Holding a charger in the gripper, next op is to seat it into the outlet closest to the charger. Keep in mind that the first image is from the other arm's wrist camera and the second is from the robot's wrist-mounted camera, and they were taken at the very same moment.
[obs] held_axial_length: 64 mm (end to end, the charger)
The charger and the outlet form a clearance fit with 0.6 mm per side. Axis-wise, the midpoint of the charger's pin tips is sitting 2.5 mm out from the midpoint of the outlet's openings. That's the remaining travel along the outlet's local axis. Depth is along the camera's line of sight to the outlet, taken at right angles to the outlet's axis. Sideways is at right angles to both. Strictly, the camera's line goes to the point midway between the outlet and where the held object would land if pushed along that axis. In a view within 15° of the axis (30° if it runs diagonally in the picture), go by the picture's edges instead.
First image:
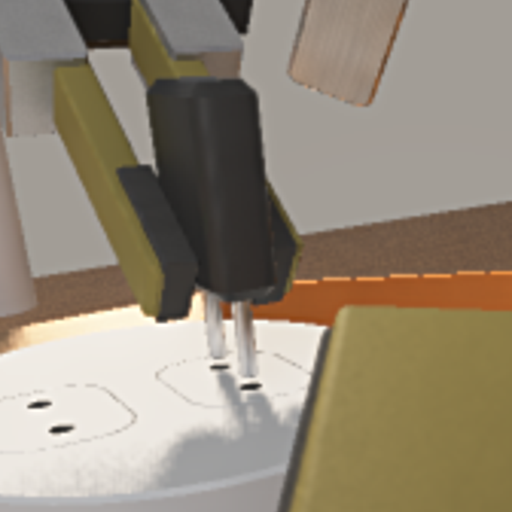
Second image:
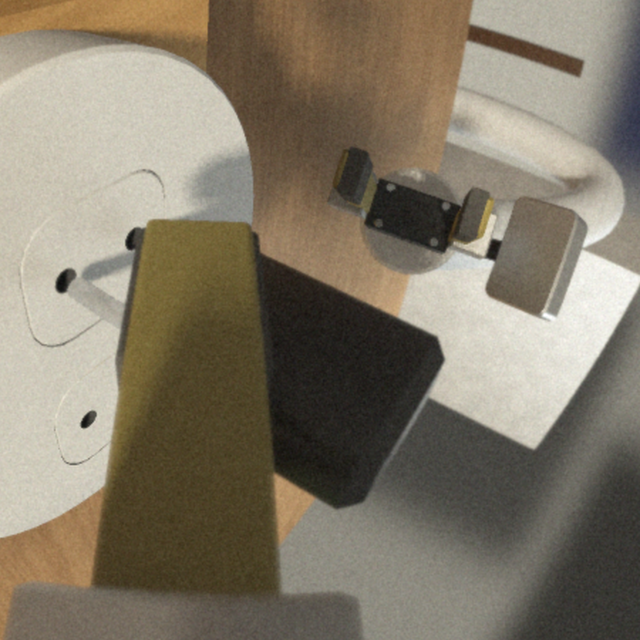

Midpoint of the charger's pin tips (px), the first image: (233, 366)
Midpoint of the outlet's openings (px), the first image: (235, 376)
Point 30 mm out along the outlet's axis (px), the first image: (219, 251)
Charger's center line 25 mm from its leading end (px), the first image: (220, 261)
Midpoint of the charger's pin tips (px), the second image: (110, 263)
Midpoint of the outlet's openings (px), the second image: (101, 258)
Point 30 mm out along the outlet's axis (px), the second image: (220, 326)
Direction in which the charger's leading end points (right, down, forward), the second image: [-0.78, -0.38, 0.50]
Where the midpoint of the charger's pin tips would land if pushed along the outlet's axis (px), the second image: (101, 258)
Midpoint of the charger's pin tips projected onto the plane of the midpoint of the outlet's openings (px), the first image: (235, 376)

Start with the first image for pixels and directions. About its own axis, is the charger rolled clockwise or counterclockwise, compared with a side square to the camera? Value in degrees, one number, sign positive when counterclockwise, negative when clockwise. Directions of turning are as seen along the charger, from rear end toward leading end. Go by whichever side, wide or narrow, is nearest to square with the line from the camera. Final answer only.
21

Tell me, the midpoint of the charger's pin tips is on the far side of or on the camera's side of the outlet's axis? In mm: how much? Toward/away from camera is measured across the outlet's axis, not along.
0.0 mm
